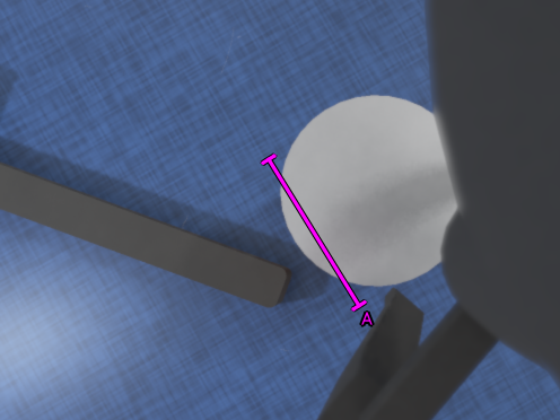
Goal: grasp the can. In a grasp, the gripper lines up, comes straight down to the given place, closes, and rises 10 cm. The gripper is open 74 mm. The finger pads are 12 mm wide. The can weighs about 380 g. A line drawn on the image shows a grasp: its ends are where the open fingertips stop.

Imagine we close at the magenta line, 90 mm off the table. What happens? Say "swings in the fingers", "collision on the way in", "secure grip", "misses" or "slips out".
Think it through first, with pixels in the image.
Open fingertips: (268, 159) and (359, 305)
Way in: clear.
The fingers overlap it by 20 mm from their tips.
They meet a corner or a slope.
That's too steep for friction to hold.
Answer: slips out
